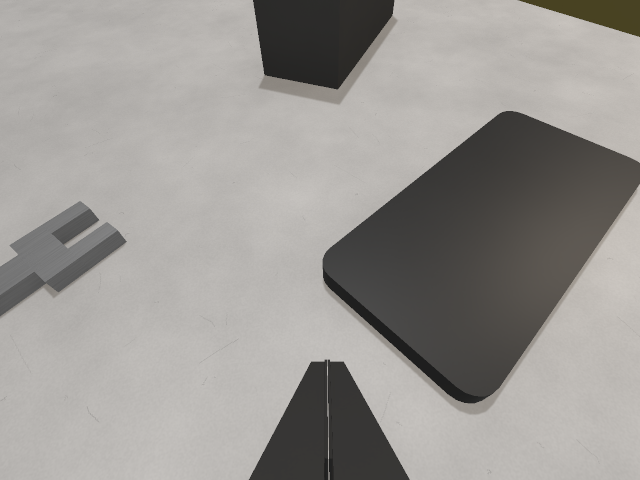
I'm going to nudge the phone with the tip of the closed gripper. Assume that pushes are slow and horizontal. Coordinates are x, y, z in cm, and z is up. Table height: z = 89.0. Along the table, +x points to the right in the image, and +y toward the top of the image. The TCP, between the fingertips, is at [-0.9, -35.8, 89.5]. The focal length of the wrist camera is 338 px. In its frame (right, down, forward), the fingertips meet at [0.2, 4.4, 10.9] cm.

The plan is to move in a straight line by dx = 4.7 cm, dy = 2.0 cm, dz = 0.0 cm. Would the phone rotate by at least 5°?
Yes.

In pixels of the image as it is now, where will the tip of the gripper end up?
[458, 315]

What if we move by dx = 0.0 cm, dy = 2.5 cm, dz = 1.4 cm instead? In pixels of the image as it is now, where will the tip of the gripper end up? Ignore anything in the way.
[326, 284]
